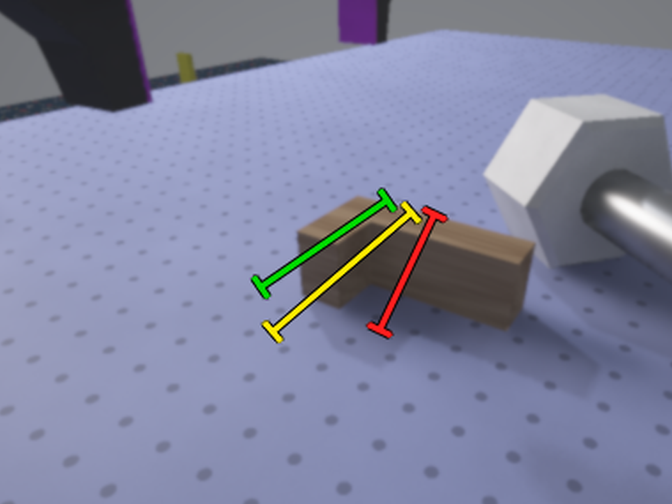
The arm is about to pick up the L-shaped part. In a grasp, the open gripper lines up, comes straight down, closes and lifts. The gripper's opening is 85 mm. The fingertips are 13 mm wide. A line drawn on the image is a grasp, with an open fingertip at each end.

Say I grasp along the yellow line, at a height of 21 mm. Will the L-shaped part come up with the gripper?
Yes.
